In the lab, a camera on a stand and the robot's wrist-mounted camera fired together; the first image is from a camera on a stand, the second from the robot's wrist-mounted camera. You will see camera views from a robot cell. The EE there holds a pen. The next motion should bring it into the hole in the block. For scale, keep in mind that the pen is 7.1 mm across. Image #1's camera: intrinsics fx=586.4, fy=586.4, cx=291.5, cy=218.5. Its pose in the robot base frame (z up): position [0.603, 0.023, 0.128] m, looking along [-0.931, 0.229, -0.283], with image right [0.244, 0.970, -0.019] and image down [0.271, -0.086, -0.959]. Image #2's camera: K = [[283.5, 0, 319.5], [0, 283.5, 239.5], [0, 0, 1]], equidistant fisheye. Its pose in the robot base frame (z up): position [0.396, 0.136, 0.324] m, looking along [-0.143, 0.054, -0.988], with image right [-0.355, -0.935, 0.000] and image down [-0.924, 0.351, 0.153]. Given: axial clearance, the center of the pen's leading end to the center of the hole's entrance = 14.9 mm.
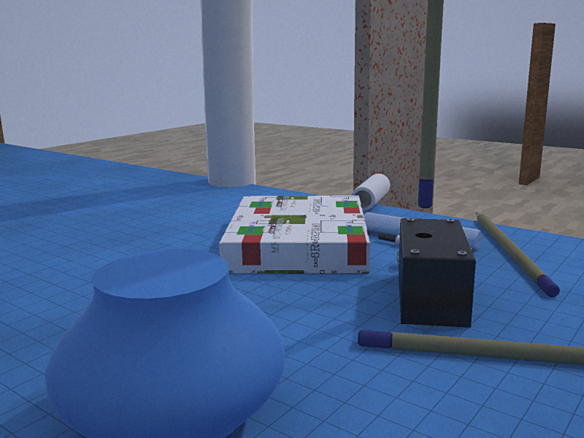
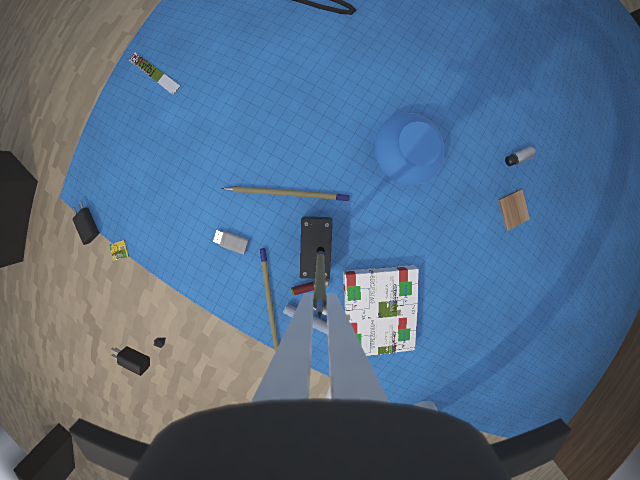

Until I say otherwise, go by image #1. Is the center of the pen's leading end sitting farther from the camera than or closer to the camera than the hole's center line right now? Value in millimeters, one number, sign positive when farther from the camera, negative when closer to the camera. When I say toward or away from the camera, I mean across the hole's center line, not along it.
1
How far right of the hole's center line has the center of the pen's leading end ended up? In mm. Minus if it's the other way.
0
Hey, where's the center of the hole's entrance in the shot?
[423, 235]
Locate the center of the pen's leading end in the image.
[424, 207]
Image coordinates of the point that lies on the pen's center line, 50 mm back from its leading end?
[430, 106]
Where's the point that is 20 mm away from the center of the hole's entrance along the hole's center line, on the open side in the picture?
[425, 197]
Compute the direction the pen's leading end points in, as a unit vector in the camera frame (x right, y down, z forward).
[0.01, 0.96, 0.28]
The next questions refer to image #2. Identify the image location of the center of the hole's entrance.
[320, 250]
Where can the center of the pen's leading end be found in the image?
[320, 254]
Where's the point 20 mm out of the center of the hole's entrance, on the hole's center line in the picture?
[320, 254]
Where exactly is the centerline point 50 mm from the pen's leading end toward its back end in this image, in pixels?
[320, 266]
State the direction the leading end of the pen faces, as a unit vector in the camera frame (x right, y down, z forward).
[0.01, -0.15, 0.99]
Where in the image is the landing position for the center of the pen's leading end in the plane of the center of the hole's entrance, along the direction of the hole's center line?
[320, 251]
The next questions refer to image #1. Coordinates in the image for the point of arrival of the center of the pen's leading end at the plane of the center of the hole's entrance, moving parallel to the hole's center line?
[423, 235]
